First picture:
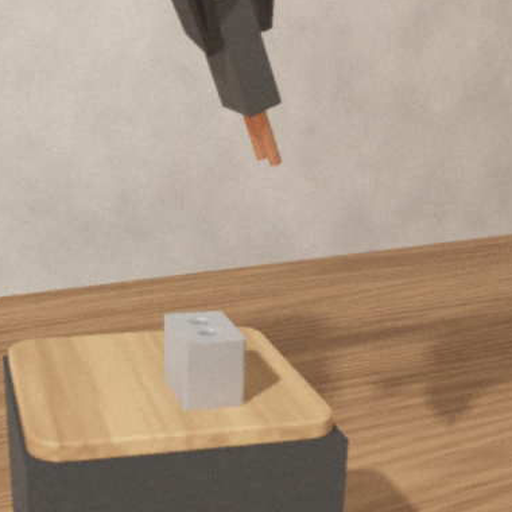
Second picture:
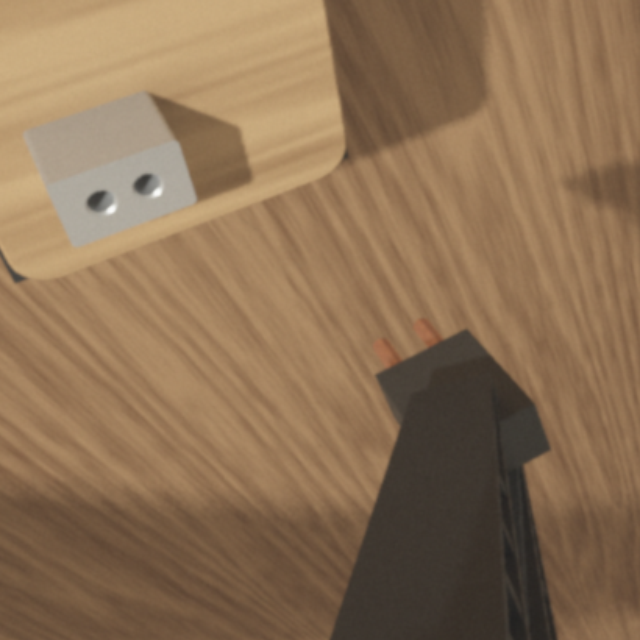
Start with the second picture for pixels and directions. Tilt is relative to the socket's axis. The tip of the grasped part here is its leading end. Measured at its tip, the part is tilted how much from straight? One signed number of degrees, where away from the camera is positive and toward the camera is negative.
+22°
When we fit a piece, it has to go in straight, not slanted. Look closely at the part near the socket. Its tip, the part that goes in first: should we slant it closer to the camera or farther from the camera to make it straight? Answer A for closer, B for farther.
A
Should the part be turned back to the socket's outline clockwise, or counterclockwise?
clockwise
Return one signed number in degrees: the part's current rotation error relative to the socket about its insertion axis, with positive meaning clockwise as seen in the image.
-7
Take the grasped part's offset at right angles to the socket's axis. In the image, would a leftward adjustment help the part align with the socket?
Yes
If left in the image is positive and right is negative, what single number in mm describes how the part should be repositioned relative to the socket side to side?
+28.0 mm
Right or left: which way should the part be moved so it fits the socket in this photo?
left
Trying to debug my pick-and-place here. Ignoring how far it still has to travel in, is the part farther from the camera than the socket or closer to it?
Farther
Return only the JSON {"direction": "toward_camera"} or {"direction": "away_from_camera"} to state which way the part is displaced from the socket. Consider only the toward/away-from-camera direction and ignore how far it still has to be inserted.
{"direction": "away_from_camera"}
